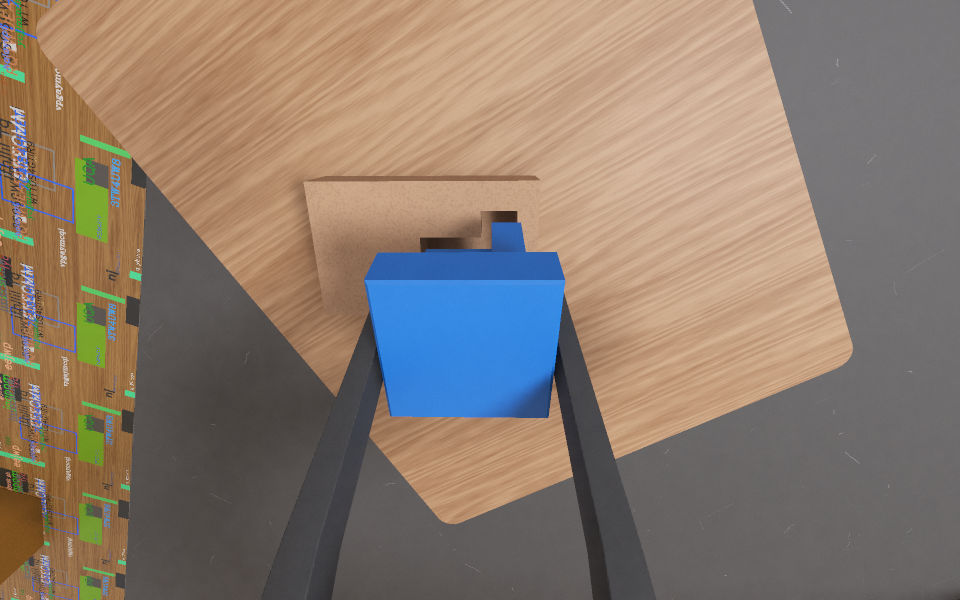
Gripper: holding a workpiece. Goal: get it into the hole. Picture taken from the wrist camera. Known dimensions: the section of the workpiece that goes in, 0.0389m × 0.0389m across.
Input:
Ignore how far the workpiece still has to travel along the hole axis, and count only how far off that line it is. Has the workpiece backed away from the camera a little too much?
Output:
No

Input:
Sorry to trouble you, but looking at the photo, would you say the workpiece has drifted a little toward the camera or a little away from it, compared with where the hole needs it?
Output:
toward

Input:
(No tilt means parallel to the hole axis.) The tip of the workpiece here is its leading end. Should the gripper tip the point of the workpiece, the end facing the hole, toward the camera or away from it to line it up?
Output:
Away from it

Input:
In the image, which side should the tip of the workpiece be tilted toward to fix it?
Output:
Right

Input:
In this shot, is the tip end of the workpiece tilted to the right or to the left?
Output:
It's tilted to the left.

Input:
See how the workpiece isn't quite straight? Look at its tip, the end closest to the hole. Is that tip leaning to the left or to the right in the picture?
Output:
Left

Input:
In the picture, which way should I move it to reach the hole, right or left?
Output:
left

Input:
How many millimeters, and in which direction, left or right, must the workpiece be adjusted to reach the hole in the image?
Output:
2.4 mm, left
